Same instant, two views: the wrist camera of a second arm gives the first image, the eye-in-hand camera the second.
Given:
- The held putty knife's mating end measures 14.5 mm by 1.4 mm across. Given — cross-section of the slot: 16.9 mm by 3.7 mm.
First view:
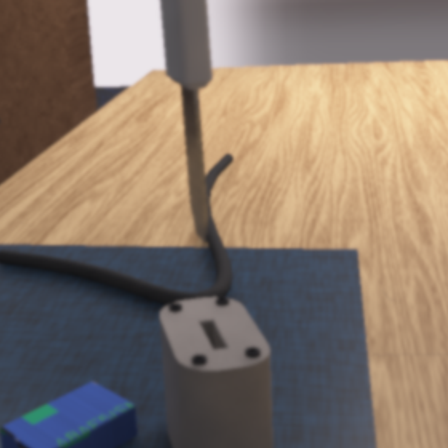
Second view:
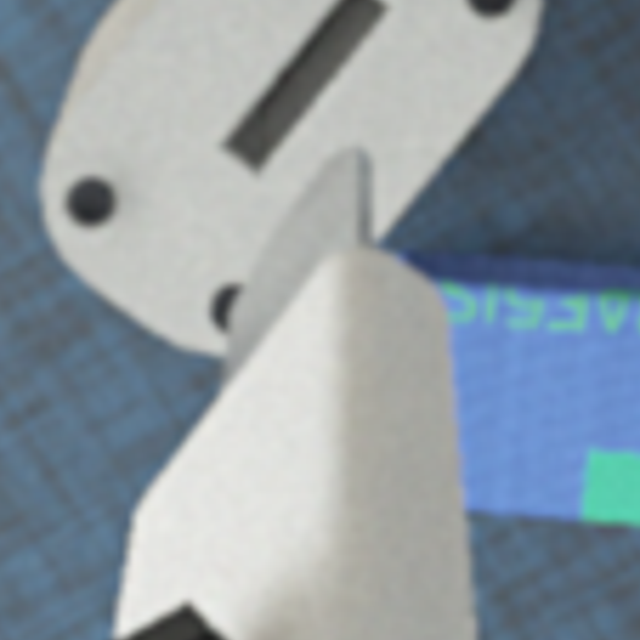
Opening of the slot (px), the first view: [212, 334]
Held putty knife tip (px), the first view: [201, 237]
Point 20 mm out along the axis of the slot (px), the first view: [209, 267]
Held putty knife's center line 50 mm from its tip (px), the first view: [186, 53]
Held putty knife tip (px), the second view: [302, 199]
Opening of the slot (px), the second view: [307, 77]
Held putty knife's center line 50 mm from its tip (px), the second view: [288, 464]
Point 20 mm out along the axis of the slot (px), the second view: [306, 136]
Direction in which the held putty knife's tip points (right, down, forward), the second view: [0.03, -0.30, 0.95]
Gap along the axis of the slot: 27.9 mm
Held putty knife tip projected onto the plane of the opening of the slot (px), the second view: [305, 110]
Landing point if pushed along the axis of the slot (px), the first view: [205, 331]
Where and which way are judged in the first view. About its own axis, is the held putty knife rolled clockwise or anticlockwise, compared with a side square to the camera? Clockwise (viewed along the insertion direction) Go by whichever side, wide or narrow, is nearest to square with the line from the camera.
Anticlockwise
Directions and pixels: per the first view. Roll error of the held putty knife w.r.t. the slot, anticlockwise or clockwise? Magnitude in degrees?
Anticlockwise, 2°
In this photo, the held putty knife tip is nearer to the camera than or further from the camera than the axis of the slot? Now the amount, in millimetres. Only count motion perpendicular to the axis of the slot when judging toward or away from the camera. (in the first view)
Further, 1.9 mm
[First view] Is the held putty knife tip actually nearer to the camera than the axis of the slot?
No
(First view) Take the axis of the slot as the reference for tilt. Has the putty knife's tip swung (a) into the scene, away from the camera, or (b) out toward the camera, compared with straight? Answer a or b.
b
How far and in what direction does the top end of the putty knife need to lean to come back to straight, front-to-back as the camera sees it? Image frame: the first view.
2° toward the camera
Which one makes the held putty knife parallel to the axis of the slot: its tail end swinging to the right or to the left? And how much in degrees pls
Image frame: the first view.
Right, 1°
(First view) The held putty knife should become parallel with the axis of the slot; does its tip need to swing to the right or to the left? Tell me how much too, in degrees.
Left, 1°
